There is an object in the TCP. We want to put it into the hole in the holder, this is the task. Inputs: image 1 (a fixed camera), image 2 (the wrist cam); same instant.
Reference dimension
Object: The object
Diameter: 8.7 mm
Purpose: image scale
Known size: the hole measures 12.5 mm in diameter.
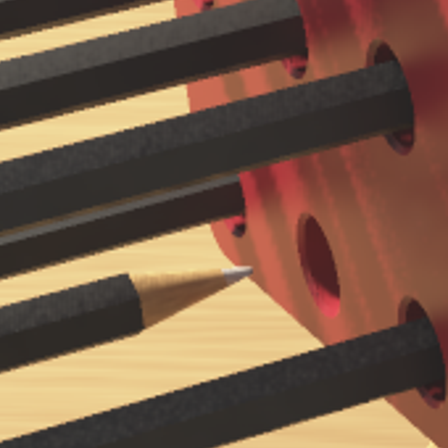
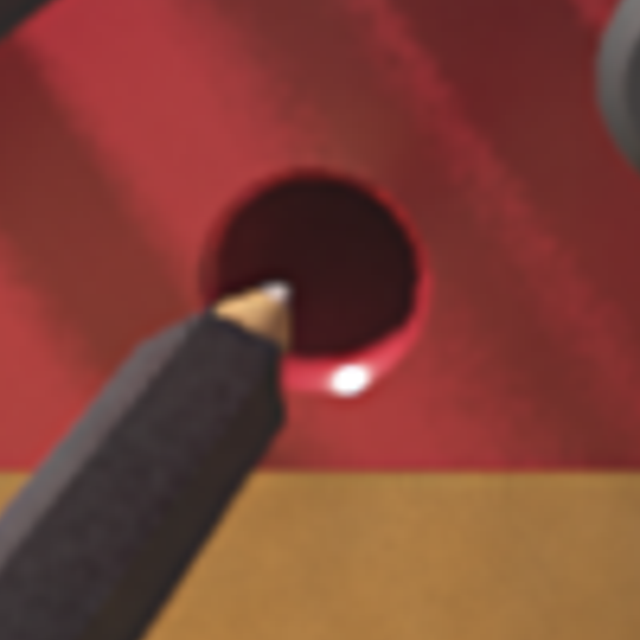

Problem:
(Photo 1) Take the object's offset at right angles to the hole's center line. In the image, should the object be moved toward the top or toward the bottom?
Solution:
Bottom
